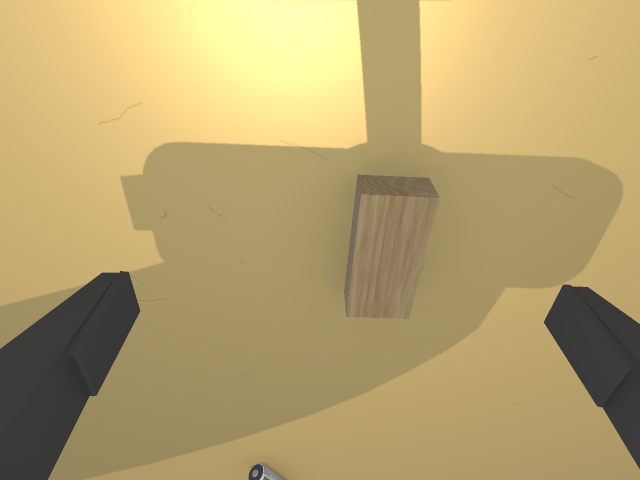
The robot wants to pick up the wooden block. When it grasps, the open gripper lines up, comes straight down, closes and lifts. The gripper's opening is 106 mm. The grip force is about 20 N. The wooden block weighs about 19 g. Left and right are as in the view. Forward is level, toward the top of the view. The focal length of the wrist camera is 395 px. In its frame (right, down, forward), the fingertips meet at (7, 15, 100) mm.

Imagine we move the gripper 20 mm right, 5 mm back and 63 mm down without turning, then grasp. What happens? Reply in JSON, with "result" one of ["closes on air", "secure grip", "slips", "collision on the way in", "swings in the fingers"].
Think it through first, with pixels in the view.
Open fingertips: (251, 192) and (519, 202)
Their height above the table: 9 mm
Way in: clear.
The fingers overlap it by 8 mm from their tips.
Width at the pads: 29 mm
Once gripped, the pads press on it head-on.
Weight: about 19 g
Center of mass: (385, 251), 28 mm horizontally from the middle of where it's gripped
The pads can hold that.
Answer: {"result": "secure grip"}
